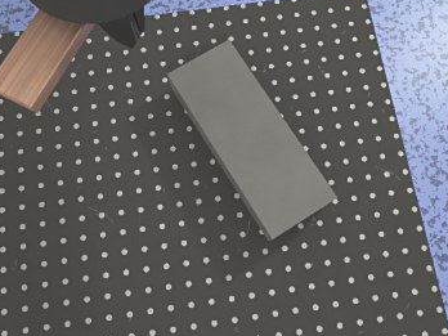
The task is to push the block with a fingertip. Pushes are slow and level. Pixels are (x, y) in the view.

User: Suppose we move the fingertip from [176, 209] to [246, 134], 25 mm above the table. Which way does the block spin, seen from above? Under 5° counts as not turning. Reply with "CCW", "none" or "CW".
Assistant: none
